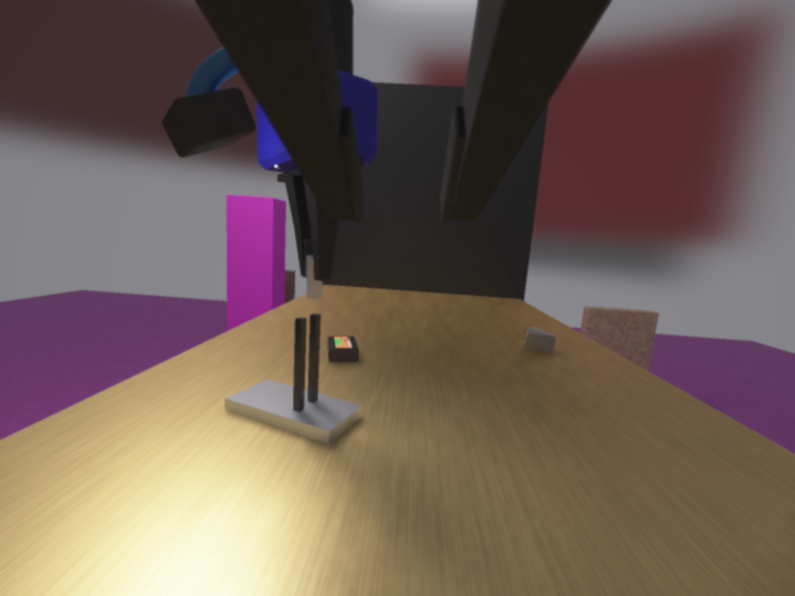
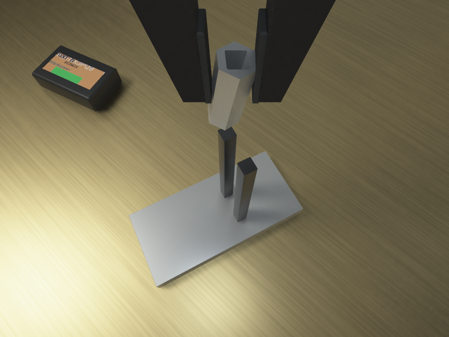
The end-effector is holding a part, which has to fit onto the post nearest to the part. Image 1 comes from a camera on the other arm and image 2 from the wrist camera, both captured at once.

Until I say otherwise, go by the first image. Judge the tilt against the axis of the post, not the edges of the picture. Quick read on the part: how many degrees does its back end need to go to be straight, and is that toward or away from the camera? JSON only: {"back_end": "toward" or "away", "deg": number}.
{"back_end": "away", "deg": 9}

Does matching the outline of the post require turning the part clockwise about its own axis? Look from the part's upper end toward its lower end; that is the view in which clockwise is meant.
no

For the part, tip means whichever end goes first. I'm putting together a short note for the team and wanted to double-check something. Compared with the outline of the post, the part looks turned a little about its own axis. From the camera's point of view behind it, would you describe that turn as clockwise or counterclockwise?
Clockwise

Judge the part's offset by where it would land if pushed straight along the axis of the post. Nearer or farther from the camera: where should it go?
nearer

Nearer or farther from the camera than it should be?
farther

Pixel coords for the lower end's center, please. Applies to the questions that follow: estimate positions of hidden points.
(314, 296)

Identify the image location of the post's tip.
(315, 314)

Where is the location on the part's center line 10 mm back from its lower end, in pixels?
(314, 284)

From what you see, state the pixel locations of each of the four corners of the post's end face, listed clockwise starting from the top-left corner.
(309, 314), (314, 313), (321, 314), (316, 315)

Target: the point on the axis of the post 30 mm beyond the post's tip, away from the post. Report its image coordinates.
(316, 276)

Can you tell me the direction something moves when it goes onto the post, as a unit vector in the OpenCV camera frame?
[-0.07, 0.99, 0.16]

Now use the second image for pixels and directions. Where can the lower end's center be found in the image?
(223, 115)

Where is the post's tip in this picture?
(227, 132)

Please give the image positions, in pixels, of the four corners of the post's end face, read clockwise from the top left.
(217, 130), (230, 124), (237, 135), (224, 141)

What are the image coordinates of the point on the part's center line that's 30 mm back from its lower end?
(236, 64)

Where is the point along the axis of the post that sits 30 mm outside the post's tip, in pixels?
(227, 86)

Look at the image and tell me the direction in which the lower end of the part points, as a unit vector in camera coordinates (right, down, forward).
[-0.14, 0.34, 0.93]

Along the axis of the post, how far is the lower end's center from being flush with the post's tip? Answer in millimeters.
14 mm

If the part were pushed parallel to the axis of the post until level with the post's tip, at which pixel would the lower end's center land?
(223, 134)

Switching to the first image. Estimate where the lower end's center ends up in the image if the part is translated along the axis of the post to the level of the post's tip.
(313, 314)

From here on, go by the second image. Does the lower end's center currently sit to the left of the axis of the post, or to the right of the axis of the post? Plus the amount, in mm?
left, 2 mm
